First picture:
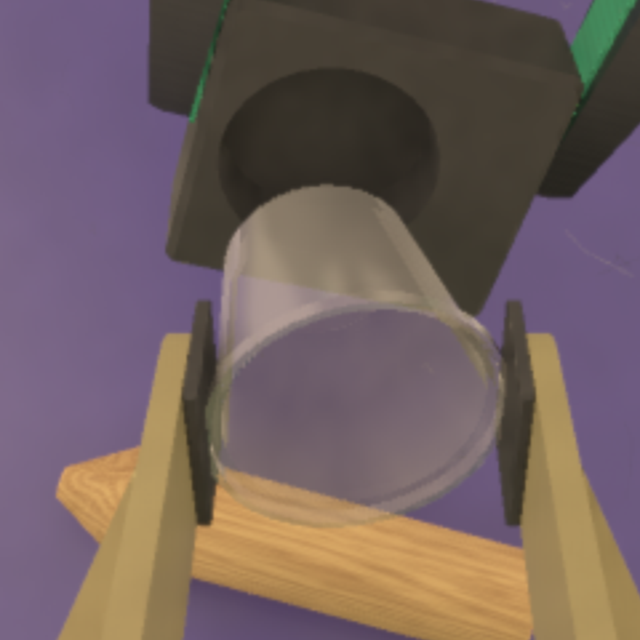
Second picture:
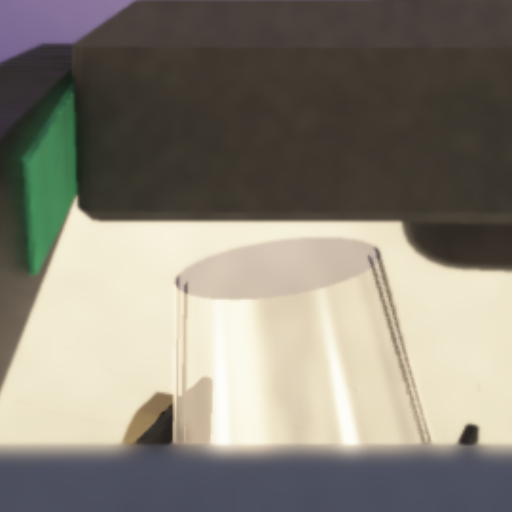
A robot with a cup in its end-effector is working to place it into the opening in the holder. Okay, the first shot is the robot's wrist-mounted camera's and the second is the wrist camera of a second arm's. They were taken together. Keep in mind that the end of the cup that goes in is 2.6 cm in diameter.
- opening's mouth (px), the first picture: (329, 166)
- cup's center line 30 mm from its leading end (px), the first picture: (357, 416)
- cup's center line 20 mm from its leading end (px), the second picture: (298, 418)
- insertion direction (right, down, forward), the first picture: [-0.05, -0.63, 0.78]
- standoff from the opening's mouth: 13.6 mm
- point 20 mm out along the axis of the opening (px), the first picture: (335, 251)
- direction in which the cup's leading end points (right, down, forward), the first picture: [-0.18, -0.62, 0.76]
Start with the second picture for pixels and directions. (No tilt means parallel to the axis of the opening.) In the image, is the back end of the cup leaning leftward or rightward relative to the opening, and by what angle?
Rightward, 7°
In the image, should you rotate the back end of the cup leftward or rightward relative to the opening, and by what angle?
Leftward, 7°
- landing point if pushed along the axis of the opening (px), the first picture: (315, 205)
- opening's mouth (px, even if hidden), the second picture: (275, 173)
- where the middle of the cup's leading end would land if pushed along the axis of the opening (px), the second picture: (277, 160)
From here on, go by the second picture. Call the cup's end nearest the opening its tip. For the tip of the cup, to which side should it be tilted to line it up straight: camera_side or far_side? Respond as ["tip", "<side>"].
["tip", "camera_side"]
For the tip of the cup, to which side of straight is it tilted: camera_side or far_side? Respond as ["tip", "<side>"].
["tip", "far_side"]
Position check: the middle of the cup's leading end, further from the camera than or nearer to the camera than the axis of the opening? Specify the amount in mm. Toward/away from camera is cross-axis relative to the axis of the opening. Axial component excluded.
further, 7.2 mm
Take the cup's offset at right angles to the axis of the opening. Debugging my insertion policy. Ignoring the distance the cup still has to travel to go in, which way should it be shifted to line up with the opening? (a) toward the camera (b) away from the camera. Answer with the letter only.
a
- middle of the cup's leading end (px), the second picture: (277, 266)
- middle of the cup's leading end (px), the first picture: (318, 262)
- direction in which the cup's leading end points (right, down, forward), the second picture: [-0.13, -0.99, -0.11]
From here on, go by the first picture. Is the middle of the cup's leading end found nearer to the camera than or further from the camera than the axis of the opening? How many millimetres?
further, 6.8 mm
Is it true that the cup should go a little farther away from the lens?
No
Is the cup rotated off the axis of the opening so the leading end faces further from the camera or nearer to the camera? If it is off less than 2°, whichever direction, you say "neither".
neither
